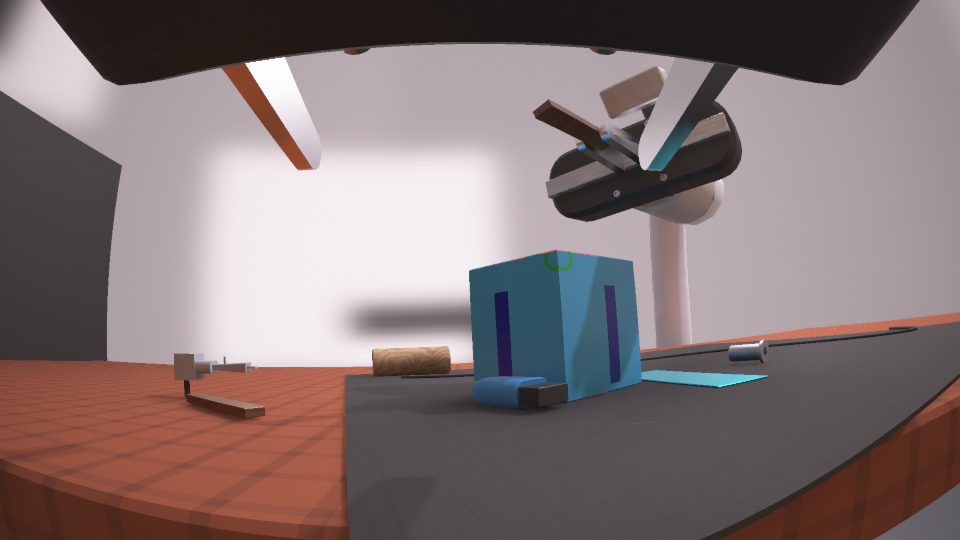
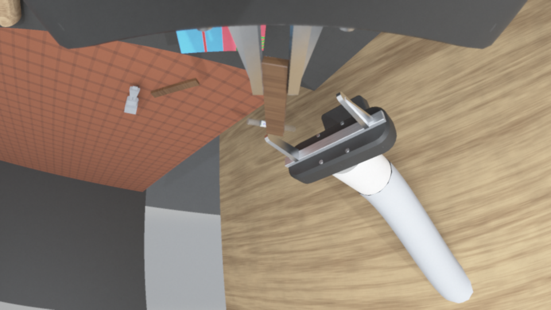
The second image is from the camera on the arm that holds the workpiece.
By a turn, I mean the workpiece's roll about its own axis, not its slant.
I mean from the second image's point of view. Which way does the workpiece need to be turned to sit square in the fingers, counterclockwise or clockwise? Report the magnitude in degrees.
Counterclockwise, 12°
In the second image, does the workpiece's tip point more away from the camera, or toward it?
Away
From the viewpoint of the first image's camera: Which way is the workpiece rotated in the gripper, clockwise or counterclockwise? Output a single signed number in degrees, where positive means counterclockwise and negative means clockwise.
12
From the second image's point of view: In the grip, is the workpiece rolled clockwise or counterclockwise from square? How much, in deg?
Clockwise, 12°
